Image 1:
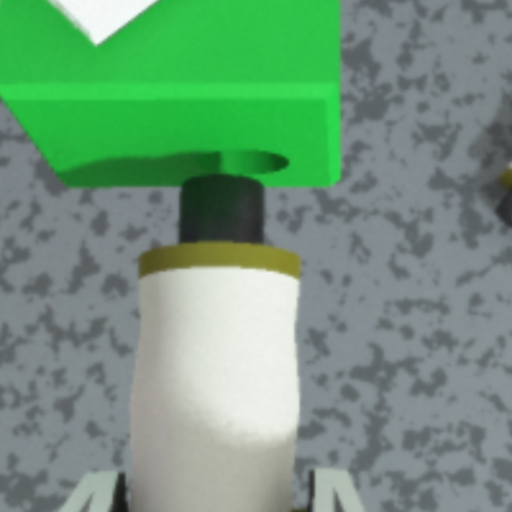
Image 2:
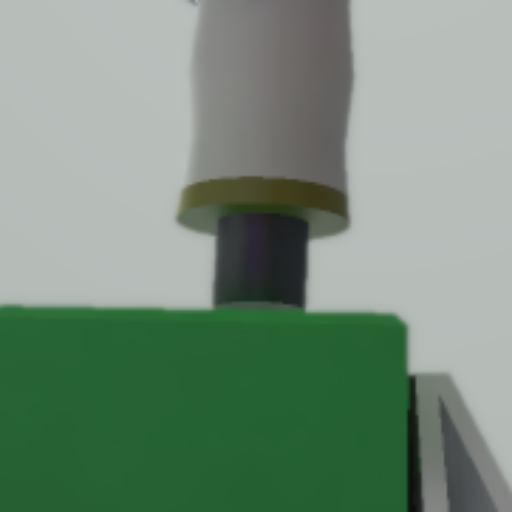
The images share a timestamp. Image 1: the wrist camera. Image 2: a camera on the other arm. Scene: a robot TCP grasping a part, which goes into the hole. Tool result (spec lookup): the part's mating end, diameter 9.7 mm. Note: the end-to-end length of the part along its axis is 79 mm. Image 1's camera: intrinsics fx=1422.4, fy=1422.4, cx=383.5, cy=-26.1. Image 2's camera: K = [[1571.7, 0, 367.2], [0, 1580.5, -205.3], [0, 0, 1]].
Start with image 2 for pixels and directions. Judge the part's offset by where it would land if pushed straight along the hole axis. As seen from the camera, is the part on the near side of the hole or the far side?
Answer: near
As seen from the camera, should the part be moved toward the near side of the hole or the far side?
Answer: far
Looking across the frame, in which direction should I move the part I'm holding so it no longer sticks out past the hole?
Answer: To the right.
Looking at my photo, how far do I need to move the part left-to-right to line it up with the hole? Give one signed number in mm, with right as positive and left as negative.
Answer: +2.9 mm
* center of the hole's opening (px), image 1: (242, 162)
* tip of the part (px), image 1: (222, 184)
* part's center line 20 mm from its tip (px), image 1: (216, 363)
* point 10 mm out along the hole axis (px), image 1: (240, 247)
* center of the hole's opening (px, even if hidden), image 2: (285, 348)
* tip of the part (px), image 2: (258, 309)
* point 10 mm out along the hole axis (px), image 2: (290, 247)
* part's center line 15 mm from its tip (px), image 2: (266, 162)
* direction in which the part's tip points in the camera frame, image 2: [-0.02, 0.89, -0.46]
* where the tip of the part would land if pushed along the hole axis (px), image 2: (256, 344)
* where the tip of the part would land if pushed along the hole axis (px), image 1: (223, 156)
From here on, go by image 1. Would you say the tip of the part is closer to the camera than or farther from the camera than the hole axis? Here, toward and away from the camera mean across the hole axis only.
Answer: closer
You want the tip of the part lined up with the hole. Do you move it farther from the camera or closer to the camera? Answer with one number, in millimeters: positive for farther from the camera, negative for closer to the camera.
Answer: 2.6
